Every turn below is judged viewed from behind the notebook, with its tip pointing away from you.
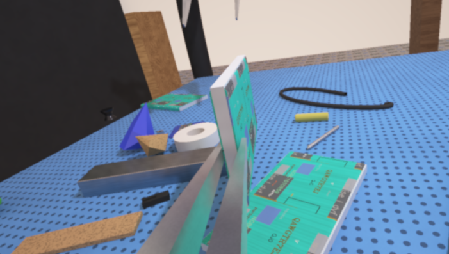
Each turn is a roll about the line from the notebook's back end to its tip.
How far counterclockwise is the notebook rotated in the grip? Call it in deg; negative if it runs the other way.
+5
